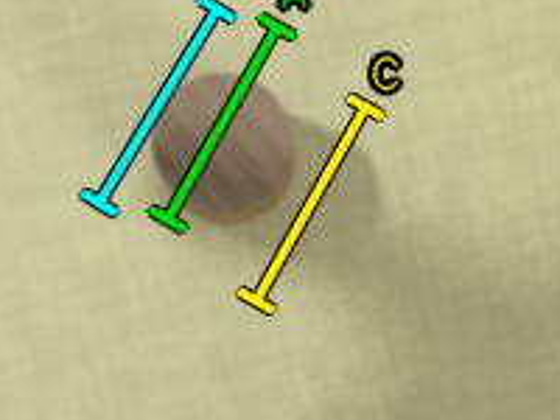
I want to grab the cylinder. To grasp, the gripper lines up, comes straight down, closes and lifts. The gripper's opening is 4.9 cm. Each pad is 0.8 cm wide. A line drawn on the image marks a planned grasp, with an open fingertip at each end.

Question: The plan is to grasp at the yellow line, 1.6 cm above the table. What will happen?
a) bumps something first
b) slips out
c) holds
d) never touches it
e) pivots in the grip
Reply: d
